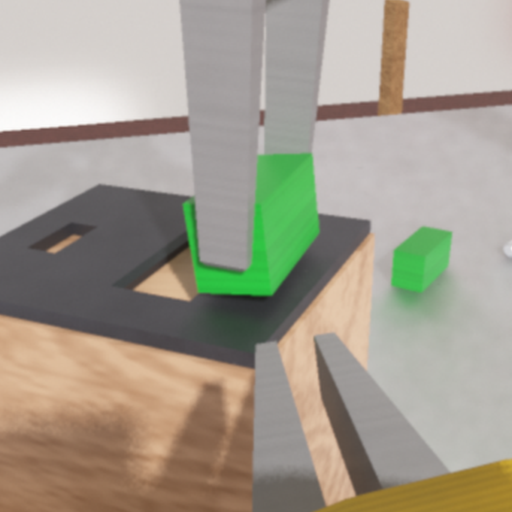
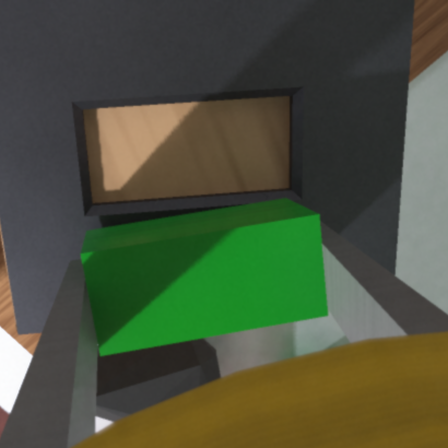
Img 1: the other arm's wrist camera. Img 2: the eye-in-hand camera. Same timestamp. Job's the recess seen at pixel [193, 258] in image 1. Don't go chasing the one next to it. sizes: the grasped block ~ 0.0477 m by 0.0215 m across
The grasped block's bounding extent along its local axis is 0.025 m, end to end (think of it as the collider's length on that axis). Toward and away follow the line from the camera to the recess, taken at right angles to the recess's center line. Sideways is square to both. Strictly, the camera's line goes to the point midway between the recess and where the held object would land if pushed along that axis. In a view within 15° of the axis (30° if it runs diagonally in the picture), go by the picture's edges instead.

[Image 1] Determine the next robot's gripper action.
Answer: Tilt the grasped block's rear end 5.2° right and 2.9° to the near side, pivoting on its leading end. Turn it 4.7° clockwise, as seen from its rear end. Shift the grasped block 21.1 mm left and 12.3 mm to the far side. Then guide it straight in.
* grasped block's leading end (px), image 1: (263,260)
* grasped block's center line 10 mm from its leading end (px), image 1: (259,228)
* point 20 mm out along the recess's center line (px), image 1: (188,196)
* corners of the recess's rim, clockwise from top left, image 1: (119,284), (197,226), (257,235), (187,296)
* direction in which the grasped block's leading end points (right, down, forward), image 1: [0.11, 0.86, 0.50]
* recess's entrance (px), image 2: (192,152)
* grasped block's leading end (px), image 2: (193,258)
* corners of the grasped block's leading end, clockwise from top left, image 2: (86,230), (286,197), (295,284), (103,317)
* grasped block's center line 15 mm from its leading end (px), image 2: (202,273)
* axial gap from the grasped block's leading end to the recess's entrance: 3.7 mm
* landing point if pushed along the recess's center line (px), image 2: (191,253)
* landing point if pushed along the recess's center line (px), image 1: (263,271)
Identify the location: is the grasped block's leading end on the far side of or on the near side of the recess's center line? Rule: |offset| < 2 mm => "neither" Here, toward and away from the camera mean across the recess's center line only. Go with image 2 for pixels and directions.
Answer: far side
